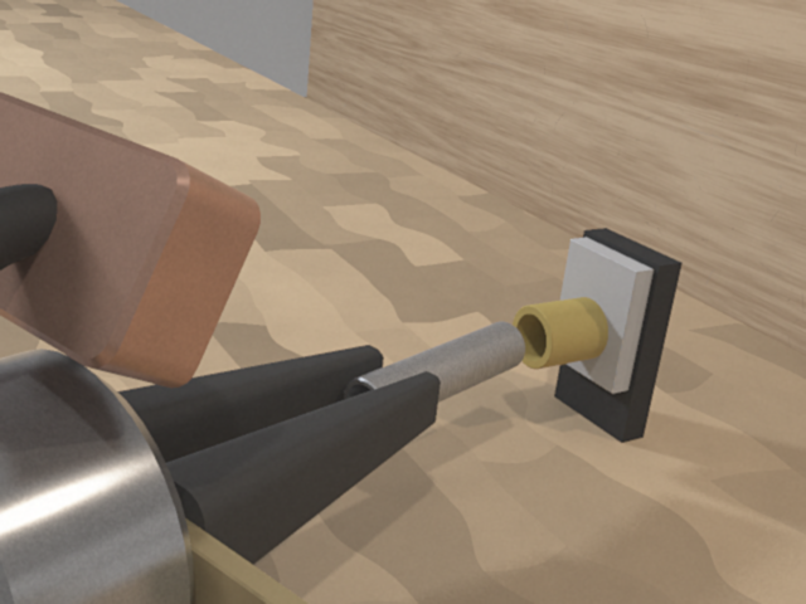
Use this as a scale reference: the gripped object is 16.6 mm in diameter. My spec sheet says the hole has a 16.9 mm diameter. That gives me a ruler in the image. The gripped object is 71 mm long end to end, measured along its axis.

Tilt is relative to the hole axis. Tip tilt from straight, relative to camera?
15° away from the camera.
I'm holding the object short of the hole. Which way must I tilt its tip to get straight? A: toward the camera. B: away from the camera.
A
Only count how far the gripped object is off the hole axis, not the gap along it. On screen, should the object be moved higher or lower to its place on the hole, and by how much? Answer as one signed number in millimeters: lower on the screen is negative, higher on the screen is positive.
+1.1 mm
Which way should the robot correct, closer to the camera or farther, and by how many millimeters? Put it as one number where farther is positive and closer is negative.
+1.8 mm
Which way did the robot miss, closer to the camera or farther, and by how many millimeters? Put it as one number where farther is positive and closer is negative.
-1.8 mm
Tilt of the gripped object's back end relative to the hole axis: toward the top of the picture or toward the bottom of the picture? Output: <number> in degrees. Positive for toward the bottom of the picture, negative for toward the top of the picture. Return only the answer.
8
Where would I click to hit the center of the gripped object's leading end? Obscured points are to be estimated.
(504, 345)
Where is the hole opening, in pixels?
(531, 337)
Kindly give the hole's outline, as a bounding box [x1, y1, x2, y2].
[516, 313, 546, 361]
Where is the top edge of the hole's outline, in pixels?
(526, 313)
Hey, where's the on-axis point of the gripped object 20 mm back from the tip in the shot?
(469, 360)
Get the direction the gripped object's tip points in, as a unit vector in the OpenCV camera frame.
[0.65, -0.22, 0.72]
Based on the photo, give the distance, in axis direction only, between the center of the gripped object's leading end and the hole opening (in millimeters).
13.2
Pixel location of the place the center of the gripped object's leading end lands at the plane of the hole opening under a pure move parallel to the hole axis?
(534, 339)
